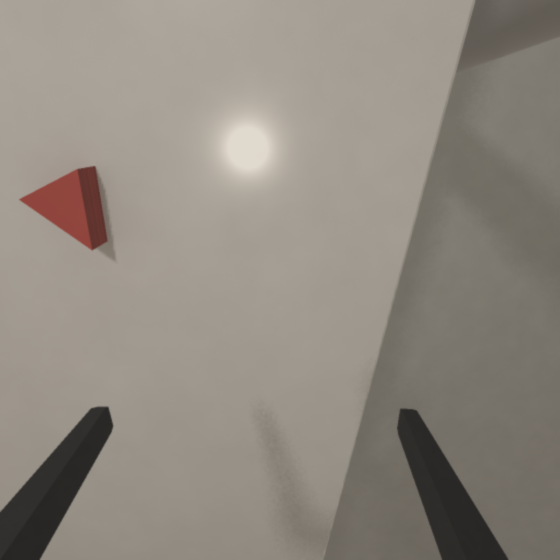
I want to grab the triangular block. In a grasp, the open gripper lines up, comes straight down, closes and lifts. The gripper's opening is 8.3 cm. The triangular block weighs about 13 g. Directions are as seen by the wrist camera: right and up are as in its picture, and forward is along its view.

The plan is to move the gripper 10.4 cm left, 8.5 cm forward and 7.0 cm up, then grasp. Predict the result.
A finger catches its edge, and pushes it aside.
